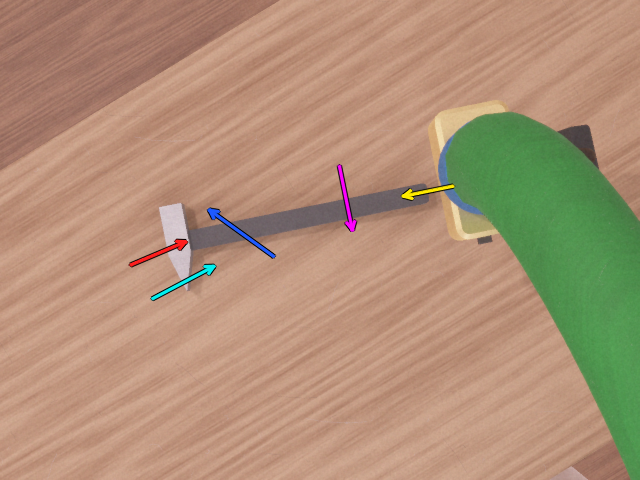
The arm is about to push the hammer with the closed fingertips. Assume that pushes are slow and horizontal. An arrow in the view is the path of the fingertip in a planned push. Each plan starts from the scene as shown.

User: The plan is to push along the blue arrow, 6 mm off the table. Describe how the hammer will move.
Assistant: It slides, and turns counterclockwise by about 50° (seen from above).

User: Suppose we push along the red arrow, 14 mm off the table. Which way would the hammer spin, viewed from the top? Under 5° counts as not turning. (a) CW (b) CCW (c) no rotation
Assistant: c

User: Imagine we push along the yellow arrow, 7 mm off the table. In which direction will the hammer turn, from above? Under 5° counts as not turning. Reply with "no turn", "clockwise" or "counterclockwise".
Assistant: no turn
